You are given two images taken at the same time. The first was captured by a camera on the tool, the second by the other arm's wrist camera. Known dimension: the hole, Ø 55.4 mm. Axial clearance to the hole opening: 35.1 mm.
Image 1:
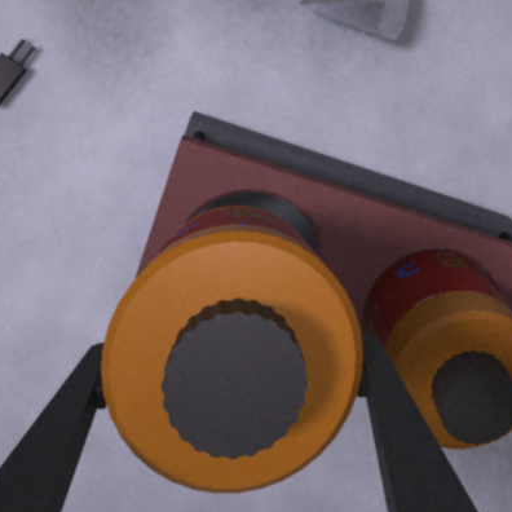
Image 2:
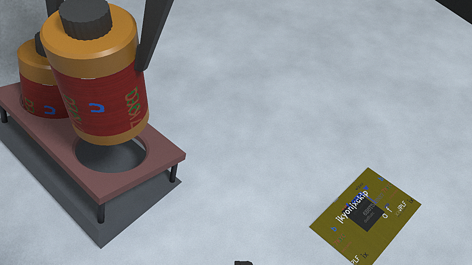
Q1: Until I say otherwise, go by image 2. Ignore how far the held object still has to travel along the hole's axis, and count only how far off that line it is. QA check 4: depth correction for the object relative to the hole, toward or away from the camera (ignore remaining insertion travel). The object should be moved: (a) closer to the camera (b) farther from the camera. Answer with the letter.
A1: b
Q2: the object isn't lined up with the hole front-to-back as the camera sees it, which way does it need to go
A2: back, away from the camera
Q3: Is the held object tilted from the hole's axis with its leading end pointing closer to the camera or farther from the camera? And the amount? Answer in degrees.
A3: farther, 12°
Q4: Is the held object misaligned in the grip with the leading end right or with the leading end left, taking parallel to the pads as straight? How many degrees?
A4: right, 4°
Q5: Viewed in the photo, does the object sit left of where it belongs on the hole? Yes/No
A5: Yes
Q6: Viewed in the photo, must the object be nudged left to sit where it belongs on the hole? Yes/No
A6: No
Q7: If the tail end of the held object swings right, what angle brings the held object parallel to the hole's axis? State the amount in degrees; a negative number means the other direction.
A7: +11
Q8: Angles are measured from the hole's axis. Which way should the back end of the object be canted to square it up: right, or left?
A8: It should be canted right.
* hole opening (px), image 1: (249, 260)
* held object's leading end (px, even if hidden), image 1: (236, 285)
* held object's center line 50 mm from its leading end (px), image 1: (236, 325)
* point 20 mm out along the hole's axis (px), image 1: (248, 283)
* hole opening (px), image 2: (111, 147)
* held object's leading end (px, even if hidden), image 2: (111, 117)
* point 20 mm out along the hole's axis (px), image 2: (112, 127)
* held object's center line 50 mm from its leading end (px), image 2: (98, 66)
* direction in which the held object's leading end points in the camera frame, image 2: [-0.07, 0.63, 0.77]
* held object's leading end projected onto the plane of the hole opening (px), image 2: (110, 153)
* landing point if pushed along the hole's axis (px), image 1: (240, 244)
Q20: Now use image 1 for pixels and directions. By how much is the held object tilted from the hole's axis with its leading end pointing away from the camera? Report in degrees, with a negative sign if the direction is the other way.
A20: +16
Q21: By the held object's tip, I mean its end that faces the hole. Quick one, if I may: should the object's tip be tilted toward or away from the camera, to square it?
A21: Toward
